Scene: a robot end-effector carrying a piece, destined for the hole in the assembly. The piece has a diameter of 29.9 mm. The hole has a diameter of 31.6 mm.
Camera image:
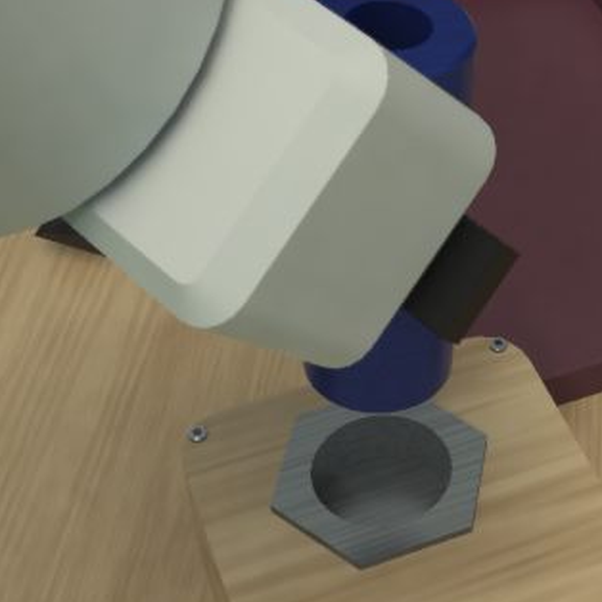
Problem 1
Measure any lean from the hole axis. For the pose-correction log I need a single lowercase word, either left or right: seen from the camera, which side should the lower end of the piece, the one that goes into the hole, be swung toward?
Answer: right
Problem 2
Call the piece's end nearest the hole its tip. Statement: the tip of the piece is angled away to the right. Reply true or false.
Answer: false
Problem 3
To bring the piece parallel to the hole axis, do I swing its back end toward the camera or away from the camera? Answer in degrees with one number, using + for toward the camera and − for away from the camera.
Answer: 2
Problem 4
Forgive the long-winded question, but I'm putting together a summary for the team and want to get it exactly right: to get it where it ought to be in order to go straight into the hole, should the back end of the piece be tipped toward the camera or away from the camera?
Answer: Toward
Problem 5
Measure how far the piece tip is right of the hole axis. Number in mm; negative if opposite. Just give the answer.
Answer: 0.4
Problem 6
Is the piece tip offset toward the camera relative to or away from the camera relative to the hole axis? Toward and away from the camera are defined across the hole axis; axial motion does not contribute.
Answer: toward
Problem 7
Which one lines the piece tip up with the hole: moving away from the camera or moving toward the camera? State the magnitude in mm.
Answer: 5.2 mm away
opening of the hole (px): (381, 469)
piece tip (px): (378, 358)
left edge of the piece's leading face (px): (303, 360)
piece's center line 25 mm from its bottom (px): (381, 268)
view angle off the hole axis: 37°
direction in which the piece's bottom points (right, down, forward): [-0.15, 0.73, 0.67]
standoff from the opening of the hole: 43.4 mm
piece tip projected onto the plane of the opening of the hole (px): (384, 487)
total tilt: 4°
